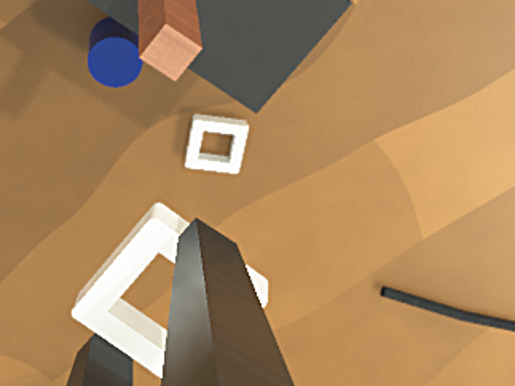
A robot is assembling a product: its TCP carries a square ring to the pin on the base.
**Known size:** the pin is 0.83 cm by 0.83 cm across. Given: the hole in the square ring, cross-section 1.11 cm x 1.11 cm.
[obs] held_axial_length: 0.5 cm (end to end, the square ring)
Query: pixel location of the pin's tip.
(170, 52)
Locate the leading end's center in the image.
(172, 288)
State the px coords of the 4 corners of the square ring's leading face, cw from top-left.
(157, 199), (270, 281), (185, 371), (76, 295)
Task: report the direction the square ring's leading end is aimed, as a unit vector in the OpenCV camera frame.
[0.10, -0.38, 0.92]
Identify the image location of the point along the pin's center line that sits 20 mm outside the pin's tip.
(174, 102)
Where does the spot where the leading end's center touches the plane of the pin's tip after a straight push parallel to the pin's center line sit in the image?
(159, 67)
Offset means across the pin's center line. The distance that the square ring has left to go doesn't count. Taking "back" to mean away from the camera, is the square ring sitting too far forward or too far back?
too far back
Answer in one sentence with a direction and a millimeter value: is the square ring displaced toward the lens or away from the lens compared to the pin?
It is displaced 2.7 mm away from the lens.
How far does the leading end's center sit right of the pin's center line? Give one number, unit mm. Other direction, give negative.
-2.3
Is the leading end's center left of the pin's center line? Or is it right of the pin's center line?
left
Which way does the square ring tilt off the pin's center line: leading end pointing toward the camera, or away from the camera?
away
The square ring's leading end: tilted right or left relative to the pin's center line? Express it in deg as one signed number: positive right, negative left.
+8
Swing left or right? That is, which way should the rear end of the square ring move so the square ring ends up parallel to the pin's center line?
right
